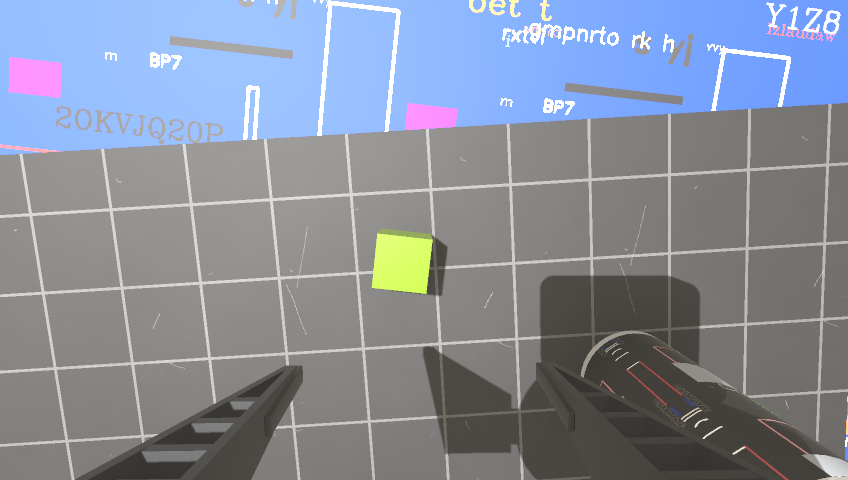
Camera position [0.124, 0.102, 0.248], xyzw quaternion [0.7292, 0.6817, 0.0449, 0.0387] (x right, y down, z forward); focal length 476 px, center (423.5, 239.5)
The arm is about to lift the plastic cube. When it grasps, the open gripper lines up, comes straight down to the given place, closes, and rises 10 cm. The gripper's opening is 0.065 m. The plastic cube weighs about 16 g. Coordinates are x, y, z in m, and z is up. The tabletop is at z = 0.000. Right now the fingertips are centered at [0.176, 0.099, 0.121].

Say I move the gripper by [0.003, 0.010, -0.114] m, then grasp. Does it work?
No

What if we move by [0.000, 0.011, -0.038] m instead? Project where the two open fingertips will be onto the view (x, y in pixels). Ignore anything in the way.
[360, 329] and [541, 327]
